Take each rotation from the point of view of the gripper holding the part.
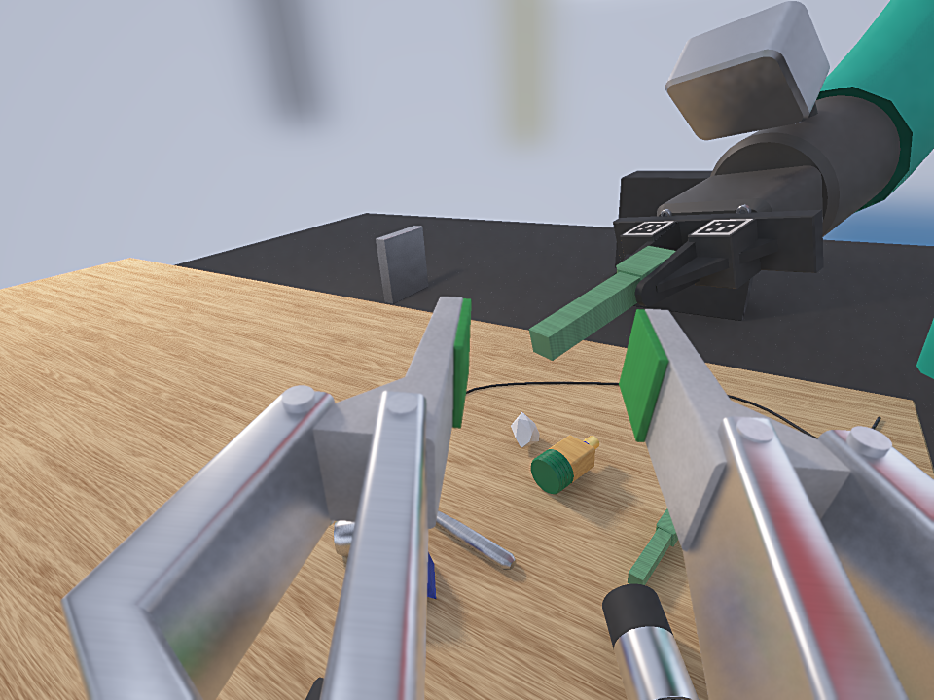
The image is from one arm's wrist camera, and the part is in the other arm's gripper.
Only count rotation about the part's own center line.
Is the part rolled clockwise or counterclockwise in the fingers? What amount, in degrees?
counterclockwise, 8.7°
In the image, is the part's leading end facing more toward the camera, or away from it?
toward
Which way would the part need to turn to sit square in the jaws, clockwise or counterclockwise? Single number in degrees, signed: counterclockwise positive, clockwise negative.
-8.7
